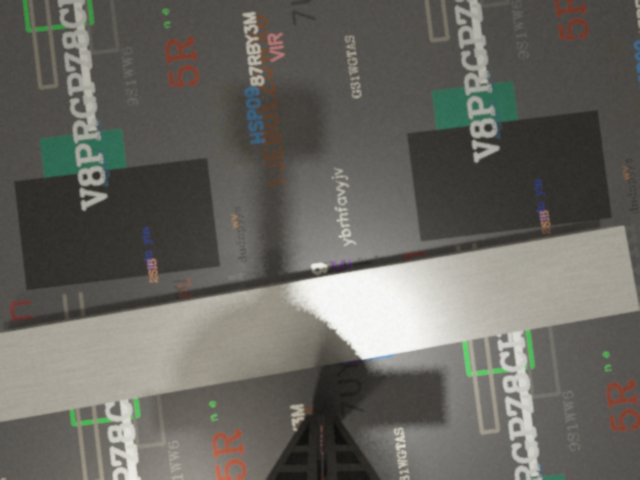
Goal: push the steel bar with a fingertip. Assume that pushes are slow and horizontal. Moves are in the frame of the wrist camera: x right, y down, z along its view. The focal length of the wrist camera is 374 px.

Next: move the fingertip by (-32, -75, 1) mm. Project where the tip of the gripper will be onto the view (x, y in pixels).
(247, 251)

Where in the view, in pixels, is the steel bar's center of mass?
(312, 320)

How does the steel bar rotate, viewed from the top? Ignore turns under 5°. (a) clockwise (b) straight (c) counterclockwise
a
